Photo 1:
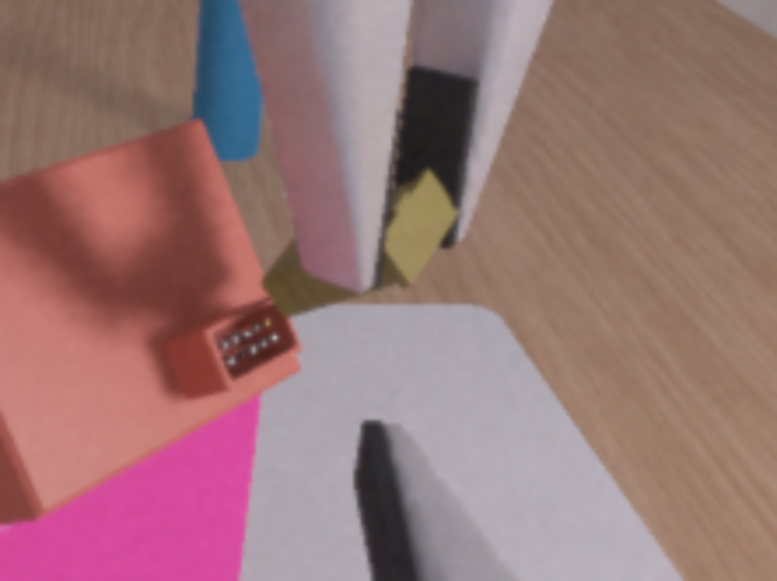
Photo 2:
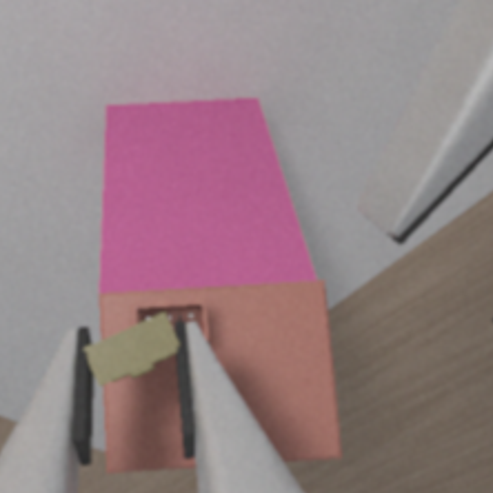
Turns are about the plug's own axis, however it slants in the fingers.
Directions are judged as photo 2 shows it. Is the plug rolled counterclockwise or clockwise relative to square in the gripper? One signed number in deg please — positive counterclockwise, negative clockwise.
+20.8
